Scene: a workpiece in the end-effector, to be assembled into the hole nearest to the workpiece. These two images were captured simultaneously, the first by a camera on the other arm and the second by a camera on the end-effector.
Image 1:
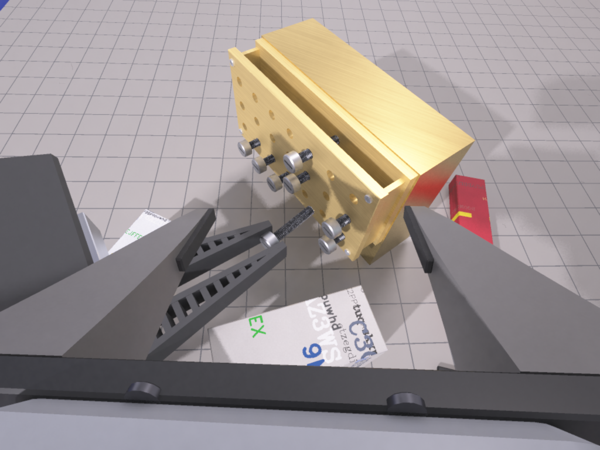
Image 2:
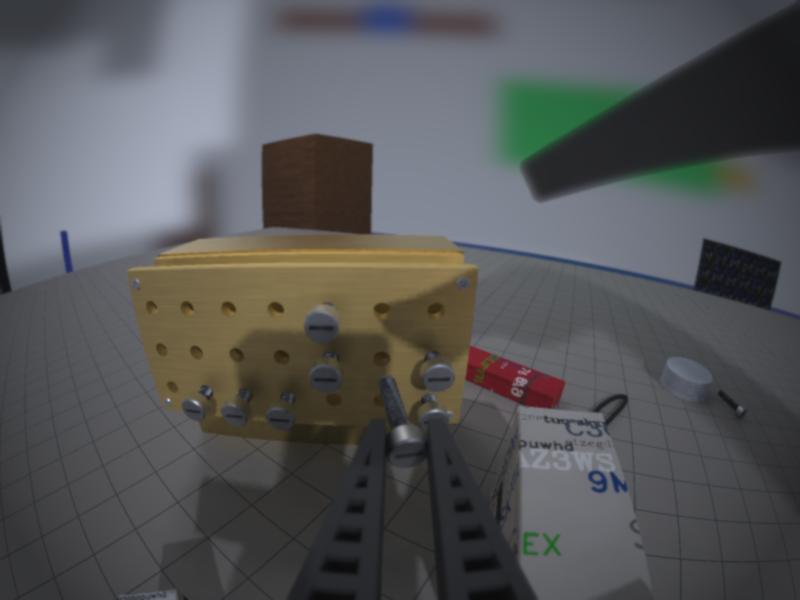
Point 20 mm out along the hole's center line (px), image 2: x=382, y=389
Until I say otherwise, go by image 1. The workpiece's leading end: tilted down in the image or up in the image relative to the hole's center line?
Up
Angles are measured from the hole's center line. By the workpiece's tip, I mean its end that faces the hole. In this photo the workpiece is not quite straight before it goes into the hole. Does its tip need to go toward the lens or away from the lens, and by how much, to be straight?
Toward the lens, 3°
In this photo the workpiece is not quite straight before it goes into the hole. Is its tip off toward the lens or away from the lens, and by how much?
Away from the lens, 3°
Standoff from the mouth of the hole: 12.3 mm
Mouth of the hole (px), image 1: x=326, y=196
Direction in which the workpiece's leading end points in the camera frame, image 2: [-0.20, -0.33, 0.92]
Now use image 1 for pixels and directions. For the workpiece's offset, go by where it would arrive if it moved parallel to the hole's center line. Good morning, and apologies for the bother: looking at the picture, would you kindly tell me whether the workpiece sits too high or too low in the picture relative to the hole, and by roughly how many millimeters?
Too low, by 2.3 mm
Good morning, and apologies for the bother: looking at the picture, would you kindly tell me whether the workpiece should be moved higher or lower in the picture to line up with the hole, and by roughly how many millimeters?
Higher, by 2.3 mm
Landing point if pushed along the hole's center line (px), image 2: x=385, y=363
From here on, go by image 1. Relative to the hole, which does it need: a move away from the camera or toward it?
toward
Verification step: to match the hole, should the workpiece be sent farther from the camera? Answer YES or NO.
NO
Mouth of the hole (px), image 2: x=381, y=359
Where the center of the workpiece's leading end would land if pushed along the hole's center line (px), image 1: x=327, y=200
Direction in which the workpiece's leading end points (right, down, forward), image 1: [0.72, -0.58, 0.39]
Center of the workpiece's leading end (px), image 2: x=386, y=381
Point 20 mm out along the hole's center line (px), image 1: x=299, y=212
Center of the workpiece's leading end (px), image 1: x=311, y=209
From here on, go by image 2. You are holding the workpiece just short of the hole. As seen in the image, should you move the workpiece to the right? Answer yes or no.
No
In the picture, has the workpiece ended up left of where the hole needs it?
No
